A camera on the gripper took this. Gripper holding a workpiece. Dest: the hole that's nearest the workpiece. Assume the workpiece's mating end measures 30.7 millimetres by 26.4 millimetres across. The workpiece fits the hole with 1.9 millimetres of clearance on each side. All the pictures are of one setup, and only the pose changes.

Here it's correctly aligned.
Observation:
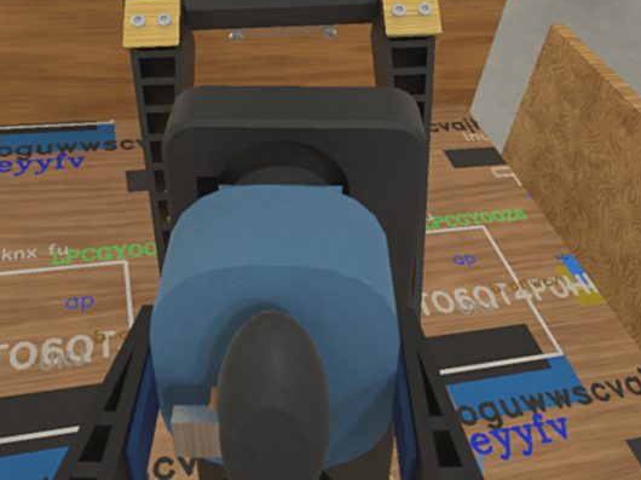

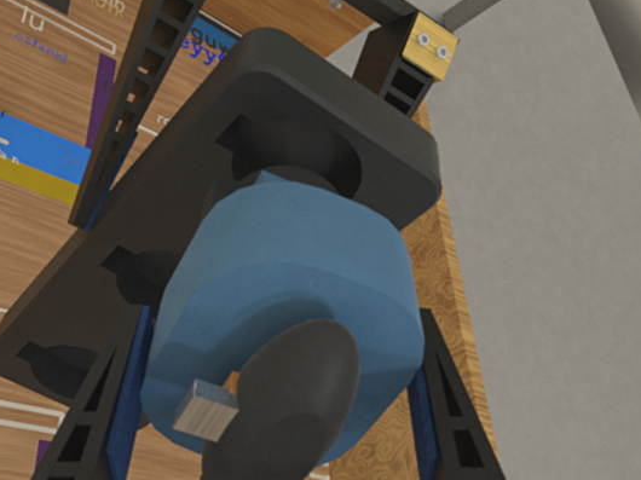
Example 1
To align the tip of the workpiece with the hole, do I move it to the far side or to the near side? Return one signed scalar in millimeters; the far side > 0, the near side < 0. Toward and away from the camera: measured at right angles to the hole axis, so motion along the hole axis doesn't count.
-1.9

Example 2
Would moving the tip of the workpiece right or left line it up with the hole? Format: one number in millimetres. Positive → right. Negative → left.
+1.3
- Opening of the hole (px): [296, 171]
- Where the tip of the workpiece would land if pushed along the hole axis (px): [289, 176]

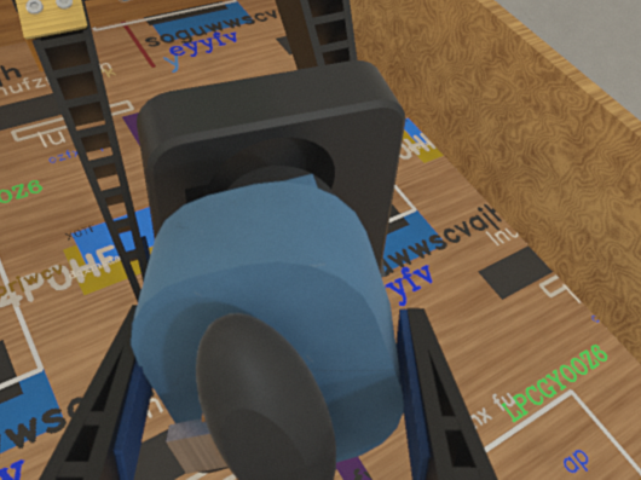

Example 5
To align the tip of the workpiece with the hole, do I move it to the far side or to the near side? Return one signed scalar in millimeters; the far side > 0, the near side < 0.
-0.9

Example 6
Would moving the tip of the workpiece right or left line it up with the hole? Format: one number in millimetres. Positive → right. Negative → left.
+0.3
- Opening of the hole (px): [271, 188]
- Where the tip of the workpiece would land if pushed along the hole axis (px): [271, 191]

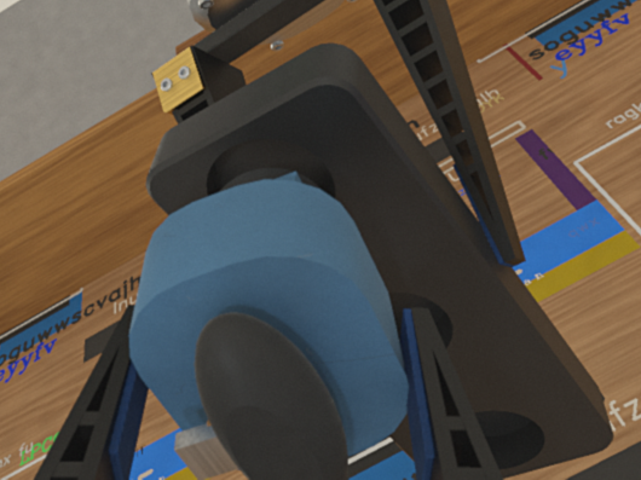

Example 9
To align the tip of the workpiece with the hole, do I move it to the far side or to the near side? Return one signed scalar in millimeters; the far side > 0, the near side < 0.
+2.0

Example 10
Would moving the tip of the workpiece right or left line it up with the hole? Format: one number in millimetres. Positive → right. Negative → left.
-0.9
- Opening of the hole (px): [270, 191]
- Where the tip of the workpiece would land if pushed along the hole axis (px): [275, 185]

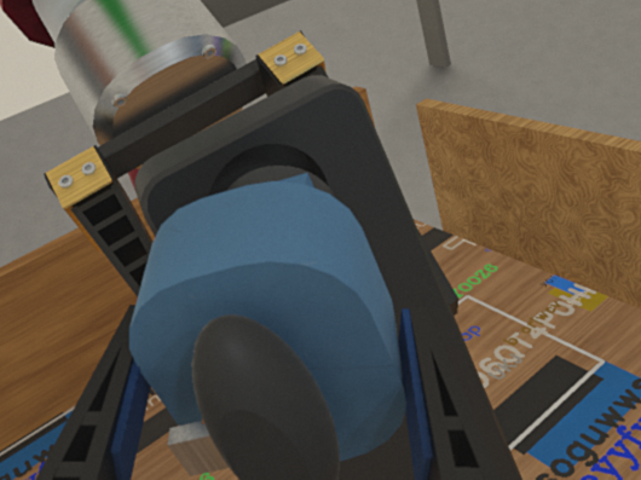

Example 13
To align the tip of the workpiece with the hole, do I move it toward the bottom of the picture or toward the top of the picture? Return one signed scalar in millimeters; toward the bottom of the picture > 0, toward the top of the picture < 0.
+2.6

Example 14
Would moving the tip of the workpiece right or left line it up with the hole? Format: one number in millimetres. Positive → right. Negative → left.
+1.2
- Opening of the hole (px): [269, 205]
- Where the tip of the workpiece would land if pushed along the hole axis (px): [264, 195]

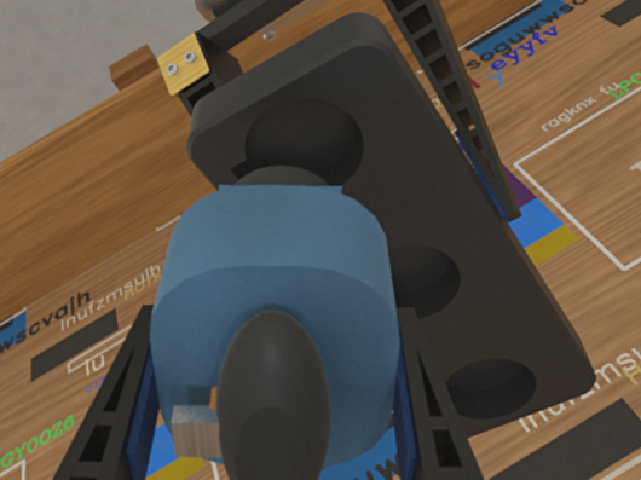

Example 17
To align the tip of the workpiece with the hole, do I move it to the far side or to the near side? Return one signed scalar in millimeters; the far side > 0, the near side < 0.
+2.7

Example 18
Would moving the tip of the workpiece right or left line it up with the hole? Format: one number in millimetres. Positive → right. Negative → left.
+5.6
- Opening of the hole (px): [304, 149]
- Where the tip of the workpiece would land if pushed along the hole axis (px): [282, 141]
